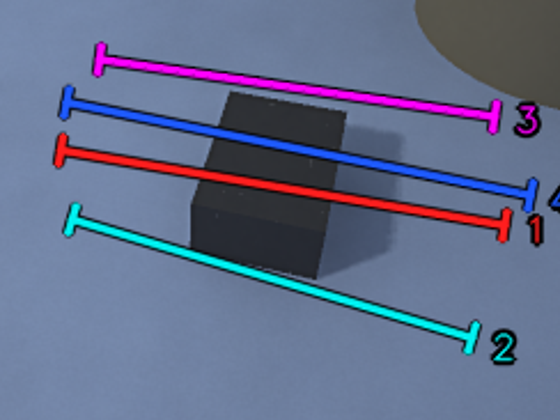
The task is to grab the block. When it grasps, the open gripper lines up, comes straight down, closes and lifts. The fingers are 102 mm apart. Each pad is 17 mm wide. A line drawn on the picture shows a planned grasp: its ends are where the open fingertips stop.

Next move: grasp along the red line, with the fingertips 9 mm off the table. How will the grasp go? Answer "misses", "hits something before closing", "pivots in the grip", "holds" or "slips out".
holds
